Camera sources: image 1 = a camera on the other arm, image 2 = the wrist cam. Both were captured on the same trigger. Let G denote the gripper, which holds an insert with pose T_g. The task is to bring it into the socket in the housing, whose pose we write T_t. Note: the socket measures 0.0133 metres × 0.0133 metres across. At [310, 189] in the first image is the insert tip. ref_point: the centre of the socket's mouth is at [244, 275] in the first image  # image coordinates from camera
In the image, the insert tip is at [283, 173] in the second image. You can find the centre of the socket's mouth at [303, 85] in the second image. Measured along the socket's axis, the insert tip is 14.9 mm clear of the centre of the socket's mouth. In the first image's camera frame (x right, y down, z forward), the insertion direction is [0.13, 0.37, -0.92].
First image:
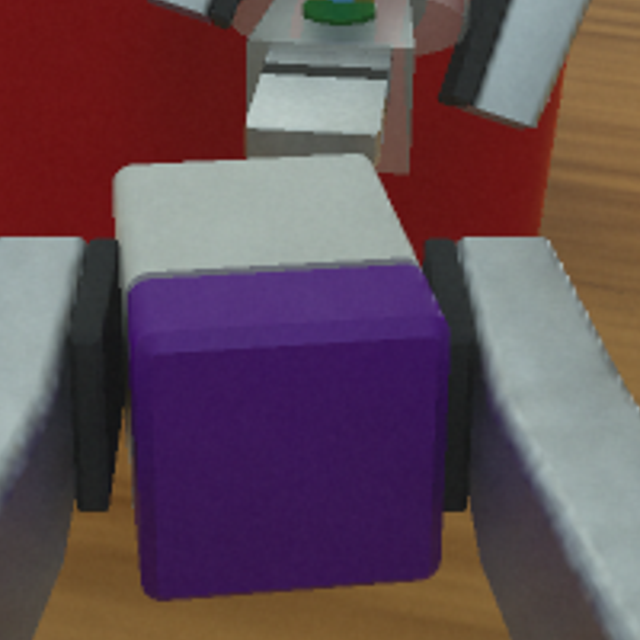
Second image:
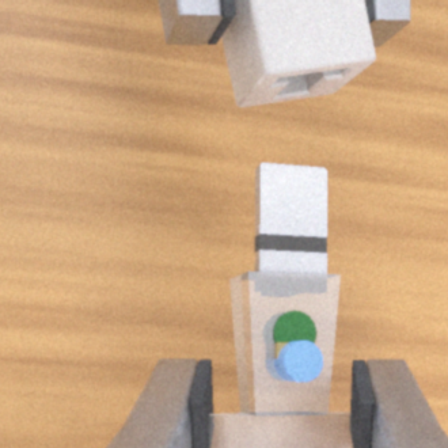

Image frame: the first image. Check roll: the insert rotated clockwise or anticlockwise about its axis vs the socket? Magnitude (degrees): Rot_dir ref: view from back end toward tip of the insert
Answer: 0°

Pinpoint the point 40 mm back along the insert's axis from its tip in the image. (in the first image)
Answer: [346, 31]

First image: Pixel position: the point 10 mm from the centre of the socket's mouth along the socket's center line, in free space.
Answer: [231, 224]

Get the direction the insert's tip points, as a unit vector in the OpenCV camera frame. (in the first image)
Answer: [-0.12, 0.41, -0.91]

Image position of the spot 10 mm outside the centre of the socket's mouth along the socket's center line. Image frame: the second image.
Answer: [315, 139]

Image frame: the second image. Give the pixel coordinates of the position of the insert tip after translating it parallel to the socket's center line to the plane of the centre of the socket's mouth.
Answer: [265, 89]

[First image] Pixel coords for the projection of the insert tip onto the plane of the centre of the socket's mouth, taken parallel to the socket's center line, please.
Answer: [337, 262]

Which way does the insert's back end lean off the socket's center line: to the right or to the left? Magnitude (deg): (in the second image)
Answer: left, 12°

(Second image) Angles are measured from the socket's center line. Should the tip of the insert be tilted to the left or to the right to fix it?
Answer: The tip should be tilted to the left.

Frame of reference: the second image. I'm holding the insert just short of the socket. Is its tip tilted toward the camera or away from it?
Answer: Away from the camera.
